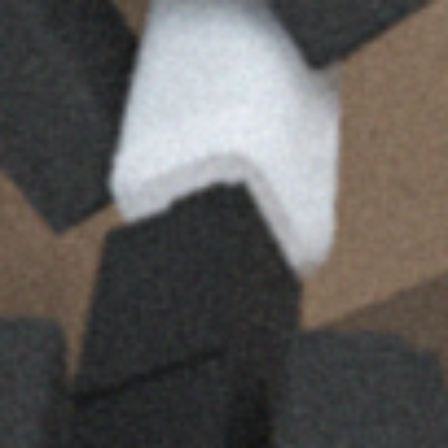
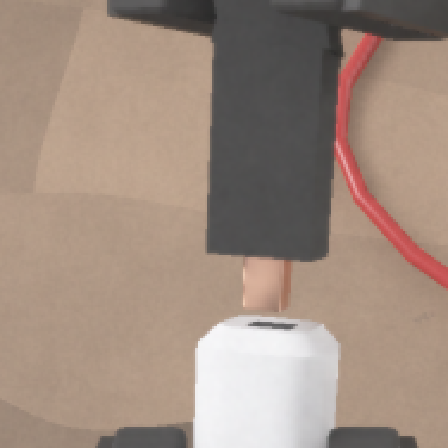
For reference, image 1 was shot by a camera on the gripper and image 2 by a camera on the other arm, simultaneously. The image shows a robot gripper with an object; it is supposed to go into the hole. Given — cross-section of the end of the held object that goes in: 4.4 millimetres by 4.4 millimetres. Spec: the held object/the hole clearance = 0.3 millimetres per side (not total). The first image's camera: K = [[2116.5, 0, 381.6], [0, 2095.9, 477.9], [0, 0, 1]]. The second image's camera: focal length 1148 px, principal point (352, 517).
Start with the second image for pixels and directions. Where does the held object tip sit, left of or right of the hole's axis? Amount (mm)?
Left, 0.8 mm

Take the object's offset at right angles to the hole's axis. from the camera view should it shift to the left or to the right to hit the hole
to the right

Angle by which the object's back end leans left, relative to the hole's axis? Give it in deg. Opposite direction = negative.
0

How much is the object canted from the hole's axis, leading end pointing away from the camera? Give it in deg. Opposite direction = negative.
0

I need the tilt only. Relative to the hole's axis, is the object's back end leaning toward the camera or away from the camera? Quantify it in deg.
0 degrees

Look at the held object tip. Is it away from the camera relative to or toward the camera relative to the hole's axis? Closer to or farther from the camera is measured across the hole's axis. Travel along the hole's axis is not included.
Toward
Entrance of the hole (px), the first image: (210, 216)
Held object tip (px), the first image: (211, 217)
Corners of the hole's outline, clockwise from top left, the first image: (167, 201), (225, 179), (253, 230), (196, 252)
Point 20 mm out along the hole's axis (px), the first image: (188, 367)
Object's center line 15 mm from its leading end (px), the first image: (194, 329)
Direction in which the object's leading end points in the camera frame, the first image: [0.01, -0.62, 0.78]
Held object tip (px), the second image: (266, 308)
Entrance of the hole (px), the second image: (272, 325)
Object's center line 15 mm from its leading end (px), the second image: (273, 166)
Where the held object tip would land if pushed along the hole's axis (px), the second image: (265, 325)
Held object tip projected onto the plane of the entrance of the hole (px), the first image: (212, 204)
